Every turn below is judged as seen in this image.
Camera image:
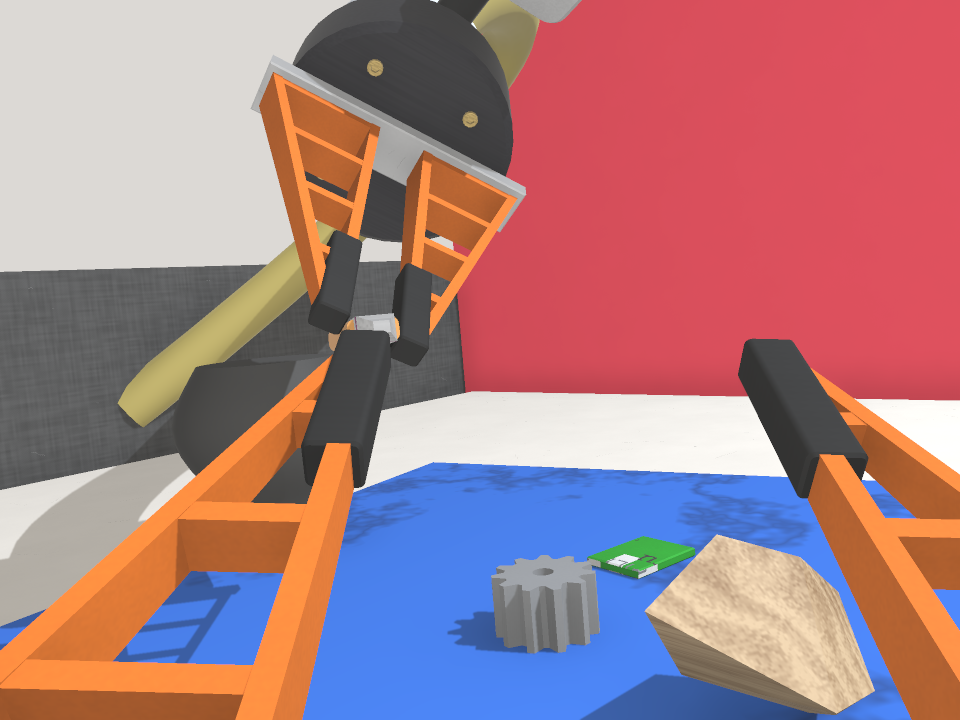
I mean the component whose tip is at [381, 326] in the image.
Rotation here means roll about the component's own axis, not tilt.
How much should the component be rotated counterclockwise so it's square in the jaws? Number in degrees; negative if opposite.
-28
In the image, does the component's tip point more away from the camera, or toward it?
Toward
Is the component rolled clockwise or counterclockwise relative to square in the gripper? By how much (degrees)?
Counterclockwise, 28°
